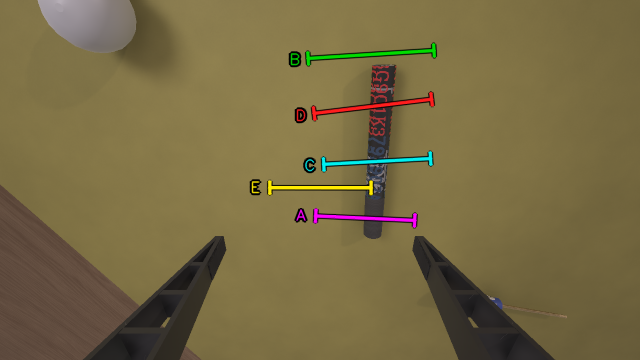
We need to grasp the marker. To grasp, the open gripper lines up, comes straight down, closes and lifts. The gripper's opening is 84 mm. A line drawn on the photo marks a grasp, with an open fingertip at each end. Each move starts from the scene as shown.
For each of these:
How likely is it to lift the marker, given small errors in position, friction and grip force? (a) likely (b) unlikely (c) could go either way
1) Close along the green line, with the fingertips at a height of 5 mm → b
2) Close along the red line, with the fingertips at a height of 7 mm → a
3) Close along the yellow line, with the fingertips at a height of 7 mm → b
